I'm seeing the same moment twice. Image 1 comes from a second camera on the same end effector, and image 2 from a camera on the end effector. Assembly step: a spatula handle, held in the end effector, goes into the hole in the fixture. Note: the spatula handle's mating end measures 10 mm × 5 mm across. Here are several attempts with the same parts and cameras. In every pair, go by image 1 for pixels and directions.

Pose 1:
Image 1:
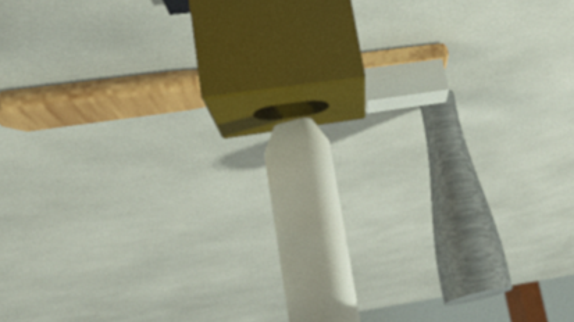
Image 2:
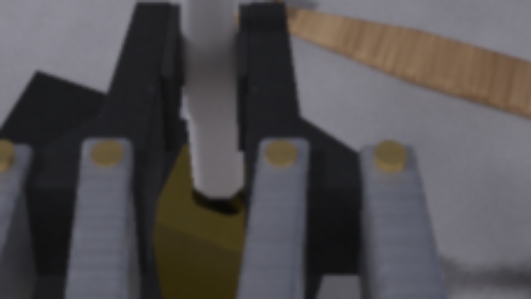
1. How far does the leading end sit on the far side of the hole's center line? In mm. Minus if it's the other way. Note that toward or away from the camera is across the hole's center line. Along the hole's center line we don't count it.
0.4
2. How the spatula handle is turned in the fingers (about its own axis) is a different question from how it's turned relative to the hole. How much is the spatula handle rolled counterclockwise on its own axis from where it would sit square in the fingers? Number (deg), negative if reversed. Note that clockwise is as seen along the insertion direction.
0
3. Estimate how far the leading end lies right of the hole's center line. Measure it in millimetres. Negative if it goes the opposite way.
-0.1
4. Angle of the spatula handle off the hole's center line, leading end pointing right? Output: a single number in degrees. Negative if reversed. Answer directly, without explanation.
0
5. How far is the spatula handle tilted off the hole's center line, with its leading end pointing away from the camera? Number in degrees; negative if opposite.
0
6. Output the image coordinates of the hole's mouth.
[291, 110]

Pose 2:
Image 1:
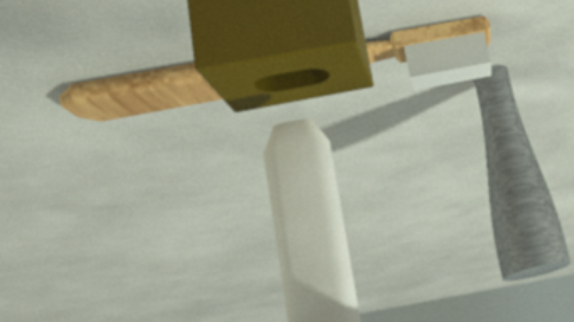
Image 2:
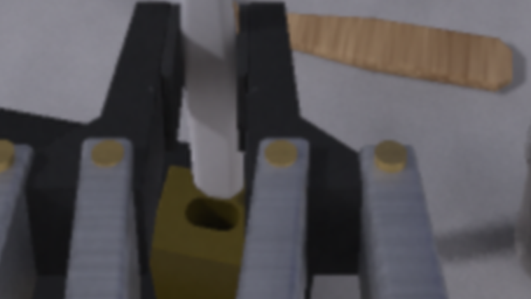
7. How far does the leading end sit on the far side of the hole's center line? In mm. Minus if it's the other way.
2.3
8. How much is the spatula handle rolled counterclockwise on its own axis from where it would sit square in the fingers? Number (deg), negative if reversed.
-9
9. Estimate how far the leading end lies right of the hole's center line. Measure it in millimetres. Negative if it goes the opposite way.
-0.9
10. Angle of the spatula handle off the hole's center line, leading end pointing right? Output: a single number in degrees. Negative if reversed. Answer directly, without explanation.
0
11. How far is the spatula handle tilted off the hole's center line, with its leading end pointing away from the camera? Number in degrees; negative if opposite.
-1
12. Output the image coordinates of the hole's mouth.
[292, 80]

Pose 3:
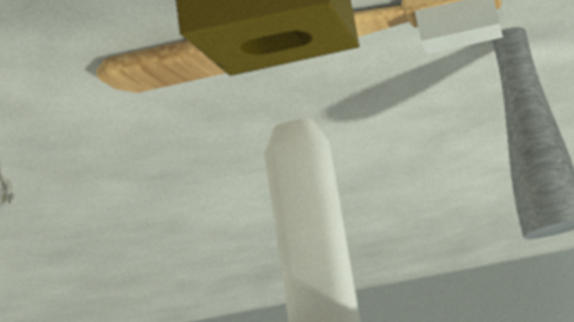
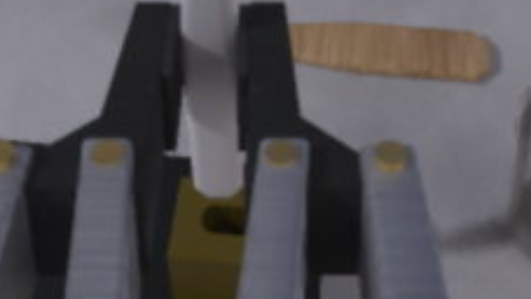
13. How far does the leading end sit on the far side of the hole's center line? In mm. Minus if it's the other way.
-1.6
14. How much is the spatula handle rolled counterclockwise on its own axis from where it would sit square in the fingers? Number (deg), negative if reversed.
0
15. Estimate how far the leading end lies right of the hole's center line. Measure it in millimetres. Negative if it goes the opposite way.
0.5
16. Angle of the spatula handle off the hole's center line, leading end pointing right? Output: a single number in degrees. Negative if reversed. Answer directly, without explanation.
0
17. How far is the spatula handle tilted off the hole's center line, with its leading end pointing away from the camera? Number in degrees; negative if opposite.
0
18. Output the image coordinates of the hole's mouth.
[276, 43]

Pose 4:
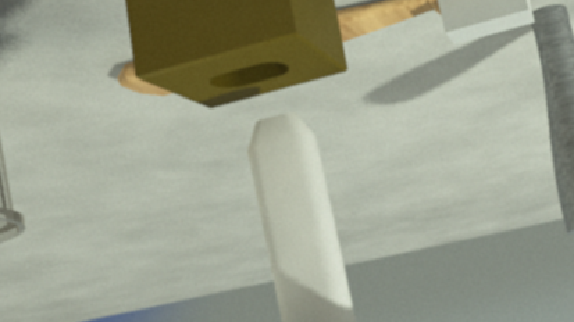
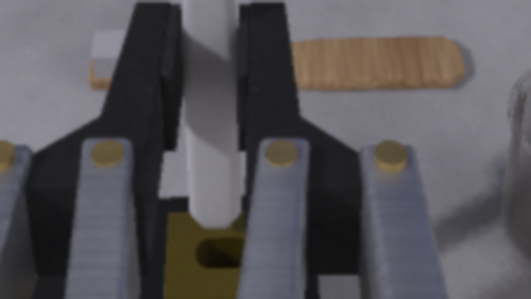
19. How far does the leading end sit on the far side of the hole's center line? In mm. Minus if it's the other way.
2.3
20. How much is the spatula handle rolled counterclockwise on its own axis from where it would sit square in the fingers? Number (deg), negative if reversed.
0
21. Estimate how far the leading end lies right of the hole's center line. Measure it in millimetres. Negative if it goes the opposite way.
2.6
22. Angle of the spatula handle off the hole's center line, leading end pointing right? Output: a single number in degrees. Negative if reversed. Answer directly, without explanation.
-2
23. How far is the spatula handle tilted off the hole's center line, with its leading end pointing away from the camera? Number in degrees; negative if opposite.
-6
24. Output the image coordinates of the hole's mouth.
[249, 75]
